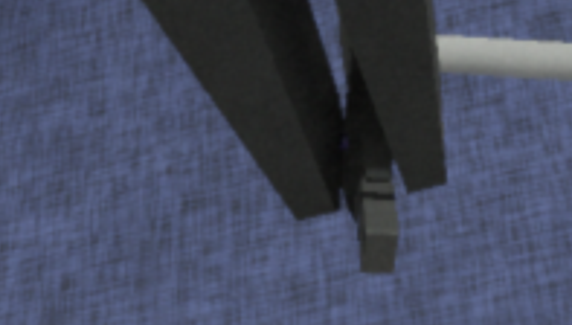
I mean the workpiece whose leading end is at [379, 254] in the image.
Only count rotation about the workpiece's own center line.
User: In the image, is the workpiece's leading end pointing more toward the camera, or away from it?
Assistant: Toward

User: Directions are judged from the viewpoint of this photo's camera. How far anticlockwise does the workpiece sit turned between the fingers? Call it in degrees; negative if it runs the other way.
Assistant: -22

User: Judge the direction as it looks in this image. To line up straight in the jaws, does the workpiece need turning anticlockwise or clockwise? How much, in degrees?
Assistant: Anticlockwise, 22 degrees
